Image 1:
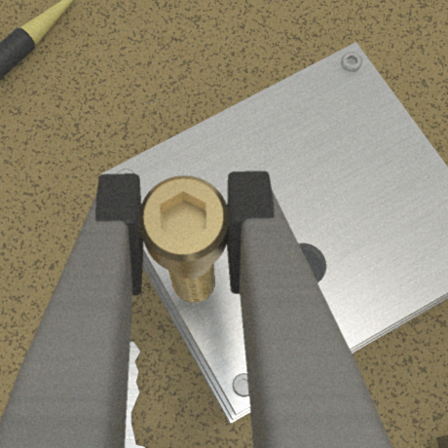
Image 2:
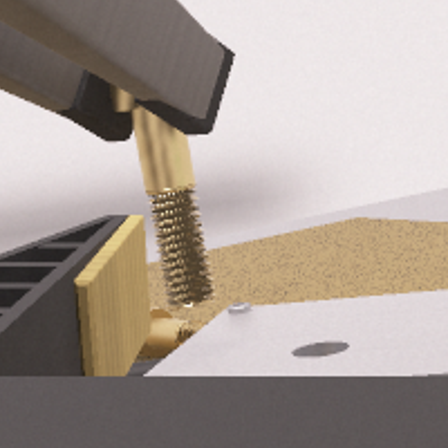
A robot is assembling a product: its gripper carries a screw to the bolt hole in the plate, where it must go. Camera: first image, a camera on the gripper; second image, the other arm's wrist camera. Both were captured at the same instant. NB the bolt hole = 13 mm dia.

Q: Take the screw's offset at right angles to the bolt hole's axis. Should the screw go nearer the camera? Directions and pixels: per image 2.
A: Yes
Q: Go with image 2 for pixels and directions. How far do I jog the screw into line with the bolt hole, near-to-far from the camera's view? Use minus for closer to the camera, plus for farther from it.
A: -17.1 mm
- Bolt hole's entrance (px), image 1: [303, 264]
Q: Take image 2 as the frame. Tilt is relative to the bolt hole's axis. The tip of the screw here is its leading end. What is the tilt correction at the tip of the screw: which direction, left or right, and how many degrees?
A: Left, 1.7°
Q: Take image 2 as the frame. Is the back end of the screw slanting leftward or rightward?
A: It slants leftward.
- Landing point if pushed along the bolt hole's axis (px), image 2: [198, 349]
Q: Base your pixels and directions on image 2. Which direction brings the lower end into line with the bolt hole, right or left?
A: Right
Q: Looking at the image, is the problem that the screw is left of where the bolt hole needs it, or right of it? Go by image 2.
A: It's left of it.
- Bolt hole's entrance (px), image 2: [320, 349]
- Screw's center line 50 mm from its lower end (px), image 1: [184, 226]
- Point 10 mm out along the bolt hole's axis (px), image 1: [308, 255]
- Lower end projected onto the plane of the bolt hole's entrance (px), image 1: [193, 291]
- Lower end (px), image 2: [191, 304]
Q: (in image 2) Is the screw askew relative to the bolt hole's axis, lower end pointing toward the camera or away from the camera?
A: Toward
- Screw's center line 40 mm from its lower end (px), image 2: [160, 133]
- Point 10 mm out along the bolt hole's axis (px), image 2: [314, 305]
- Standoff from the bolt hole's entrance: 11.0 mm
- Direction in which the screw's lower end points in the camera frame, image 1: [0.08, 0.34, 0.94]
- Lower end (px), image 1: [193, 282]
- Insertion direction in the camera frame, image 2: [0.12, 0.98, 0.18]
